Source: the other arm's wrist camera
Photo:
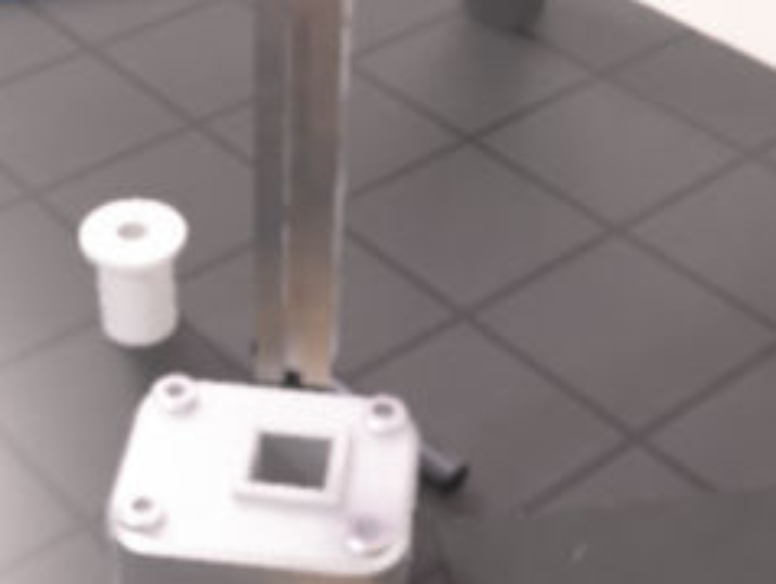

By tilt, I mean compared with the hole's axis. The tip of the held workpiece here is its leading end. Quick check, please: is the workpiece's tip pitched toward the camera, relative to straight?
Yes
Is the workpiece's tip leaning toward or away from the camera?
It's leaning toward the camera.
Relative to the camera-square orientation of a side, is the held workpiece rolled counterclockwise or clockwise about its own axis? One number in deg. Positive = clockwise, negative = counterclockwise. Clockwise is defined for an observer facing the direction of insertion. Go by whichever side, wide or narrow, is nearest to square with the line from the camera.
6.9
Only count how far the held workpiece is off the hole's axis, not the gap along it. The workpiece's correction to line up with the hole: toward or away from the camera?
Toward
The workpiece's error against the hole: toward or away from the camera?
Away
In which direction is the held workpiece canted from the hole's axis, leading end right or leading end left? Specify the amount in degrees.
0.6° left
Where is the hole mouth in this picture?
(292, 455)
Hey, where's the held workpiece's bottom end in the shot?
(296, 359)
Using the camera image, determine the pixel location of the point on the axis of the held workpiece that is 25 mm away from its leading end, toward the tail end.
(300, 207)
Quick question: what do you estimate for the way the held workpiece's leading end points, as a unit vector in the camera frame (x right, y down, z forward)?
[0.00, 0.76, 0.65]
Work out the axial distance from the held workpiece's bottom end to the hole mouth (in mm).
14
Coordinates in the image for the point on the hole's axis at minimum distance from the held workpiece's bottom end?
(292, 384)
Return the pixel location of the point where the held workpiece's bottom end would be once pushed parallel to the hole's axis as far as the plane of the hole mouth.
(296, 431)
